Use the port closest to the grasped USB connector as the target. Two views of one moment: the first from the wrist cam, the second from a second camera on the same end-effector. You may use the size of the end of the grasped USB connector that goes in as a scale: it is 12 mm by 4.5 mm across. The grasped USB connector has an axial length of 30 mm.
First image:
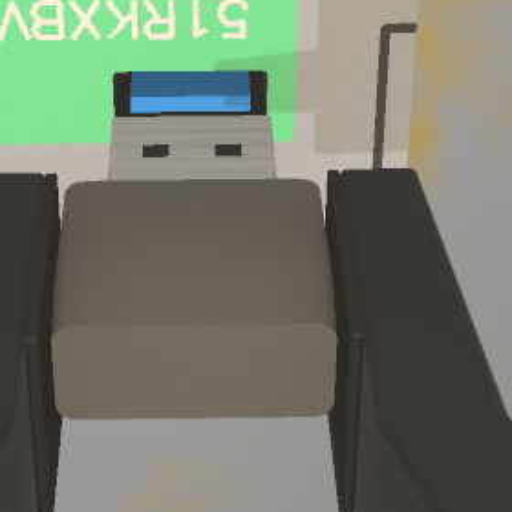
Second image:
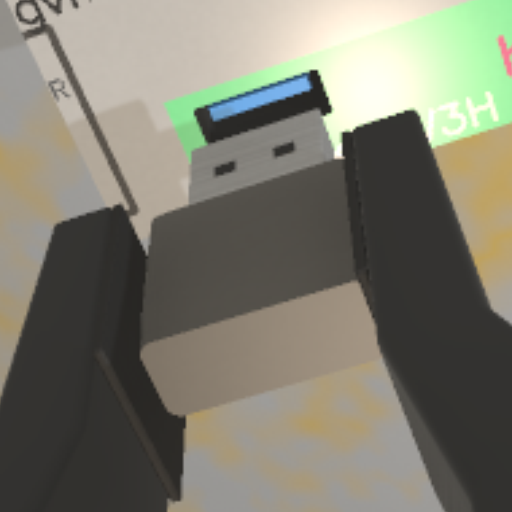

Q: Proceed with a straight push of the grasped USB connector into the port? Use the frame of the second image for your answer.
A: Yes. It's lined up and straight, so guide it straight in.
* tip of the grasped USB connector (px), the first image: (191, 141)
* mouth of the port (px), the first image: (190, 98)
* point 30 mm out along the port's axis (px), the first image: (192, 305)
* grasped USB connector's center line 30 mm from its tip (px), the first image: (194, 368)
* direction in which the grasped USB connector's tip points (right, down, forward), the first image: [-0.01, -0.59, 0.81]
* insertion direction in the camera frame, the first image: [-0.01, -0.59, 0.81]
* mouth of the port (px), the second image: (262, 111)
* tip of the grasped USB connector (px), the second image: (262, 149)
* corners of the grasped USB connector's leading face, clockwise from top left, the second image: (190, 148), (319, 106), (335, 150), (208, 190)
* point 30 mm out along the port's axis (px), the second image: (265, 289)
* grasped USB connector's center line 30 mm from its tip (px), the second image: (265, 347)
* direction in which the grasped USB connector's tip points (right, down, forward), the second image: [-0.01, -0.59, 0.81]
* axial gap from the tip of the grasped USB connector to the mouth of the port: 7.3 mm
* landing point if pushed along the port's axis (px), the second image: (262, 111)
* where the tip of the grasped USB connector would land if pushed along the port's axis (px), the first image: (191, 97)

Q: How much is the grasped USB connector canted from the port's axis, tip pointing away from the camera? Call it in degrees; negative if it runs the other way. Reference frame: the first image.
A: 0.1
